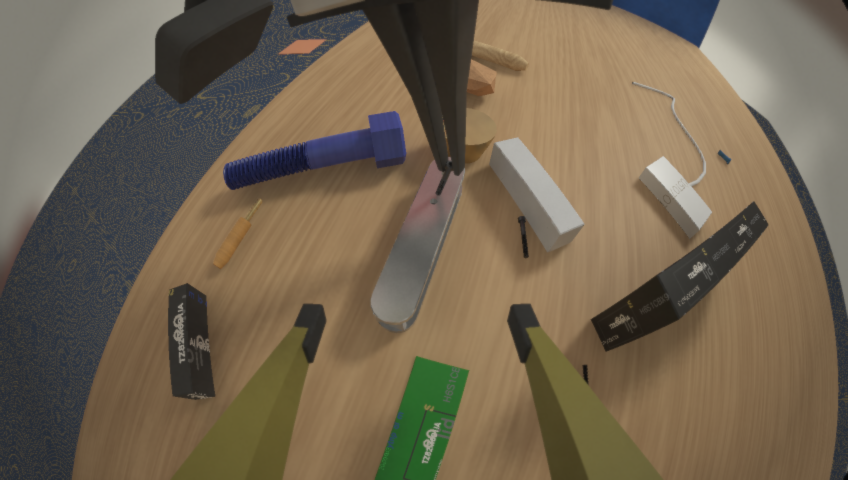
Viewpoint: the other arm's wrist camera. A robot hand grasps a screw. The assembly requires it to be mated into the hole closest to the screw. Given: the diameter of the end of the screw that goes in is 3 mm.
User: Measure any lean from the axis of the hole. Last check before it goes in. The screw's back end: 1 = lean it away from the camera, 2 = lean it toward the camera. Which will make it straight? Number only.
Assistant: 1
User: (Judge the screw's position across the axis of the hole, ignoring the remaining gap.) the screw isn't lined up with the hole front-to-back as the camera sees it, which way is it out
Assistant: back, away from the camera
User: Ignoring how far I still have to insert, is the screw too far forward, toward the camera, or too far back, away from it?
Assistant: It's too far back.
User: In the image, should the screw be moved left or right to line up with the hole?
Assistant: Left
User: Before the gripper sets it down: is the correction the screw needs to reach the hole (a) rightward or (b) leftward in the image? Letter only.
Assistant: b
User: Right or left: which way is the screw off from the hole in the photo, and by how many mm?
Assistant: Right, 2 mm
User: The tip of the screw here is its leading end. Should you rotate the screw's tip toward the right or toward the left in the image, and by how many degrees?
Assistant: Toward the right, 11°
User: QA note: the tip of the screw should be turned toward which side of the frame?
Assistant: Right
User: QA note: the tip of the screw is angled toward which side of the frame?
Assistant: Left
